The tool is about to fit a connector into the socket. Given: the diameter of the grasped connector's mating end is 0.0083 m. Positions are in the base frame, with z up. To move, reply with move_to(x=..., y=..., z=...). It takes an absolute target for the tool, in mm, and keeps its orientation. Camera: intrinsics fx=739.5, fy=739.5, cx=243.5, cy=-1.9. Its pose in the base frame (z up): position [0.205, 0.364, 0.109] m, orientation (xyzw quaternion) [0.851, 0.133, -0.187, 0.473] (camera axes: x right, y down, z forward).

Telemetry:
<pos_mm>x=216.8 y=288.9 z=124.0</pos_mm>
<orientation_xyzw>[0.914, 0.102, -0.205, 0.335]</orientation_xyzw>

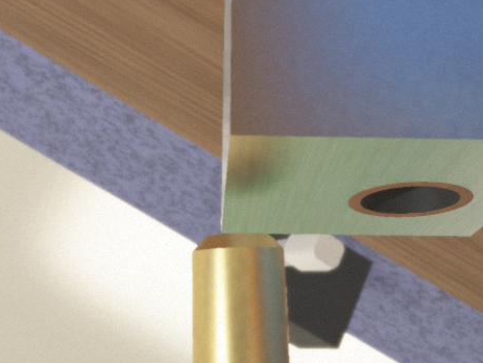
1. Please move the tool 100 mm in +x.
move_to(x=316.8, y=288.9, z=124.0)
